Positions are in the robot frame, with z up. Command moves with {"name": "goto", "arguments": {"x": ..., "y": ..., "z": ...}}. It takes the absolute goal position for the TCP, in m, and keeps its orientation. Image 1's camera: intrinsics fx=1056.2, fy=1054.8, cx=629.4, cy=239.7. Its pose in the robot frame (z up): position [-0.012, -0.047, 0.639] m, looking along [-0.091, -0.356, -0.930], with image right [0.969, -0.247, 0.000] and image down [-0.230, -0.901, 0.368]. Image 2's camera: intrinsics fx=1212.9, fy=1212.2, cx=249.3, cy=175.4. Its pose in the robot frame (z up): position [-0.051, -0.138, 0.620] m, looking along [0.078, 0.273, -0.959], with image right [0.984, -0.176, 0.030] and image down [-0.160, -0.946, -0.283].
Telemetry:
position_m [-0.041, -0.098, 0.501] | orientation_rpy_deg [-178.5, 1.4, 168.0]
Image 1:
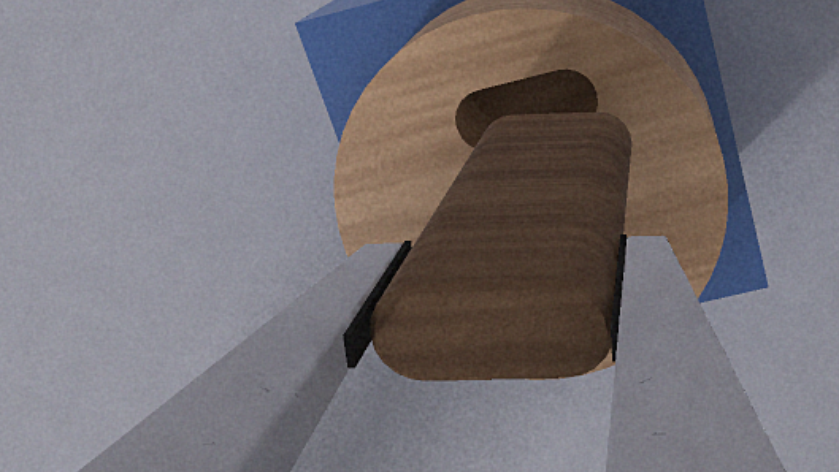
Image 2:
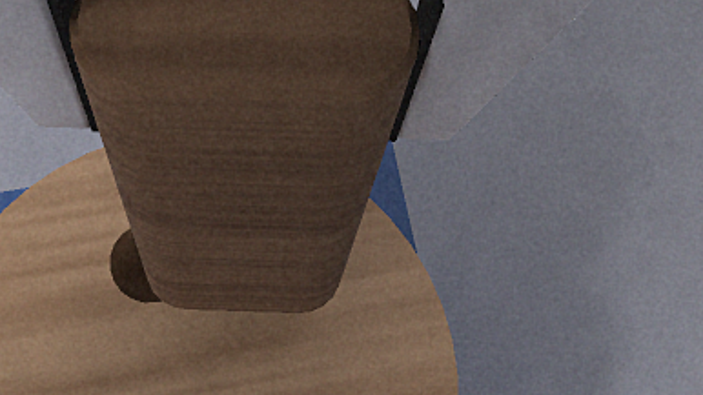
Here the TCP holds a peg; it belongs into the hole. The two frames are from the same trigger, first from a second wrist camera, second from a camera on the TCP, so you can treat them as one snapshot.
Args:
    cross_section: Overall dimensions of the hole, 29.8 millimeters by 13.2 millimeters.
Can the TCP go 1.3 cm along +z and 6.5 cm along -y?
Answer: {"name": "goto", "arguments": {"x": -0.041, "y": -0.163, "z": 0.514}}
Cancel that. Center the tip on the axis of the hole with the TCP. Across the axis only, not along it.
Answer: {"name": "goto", "arguments": {"x": -0.047, "y": -0.092, "z": 0.501}}
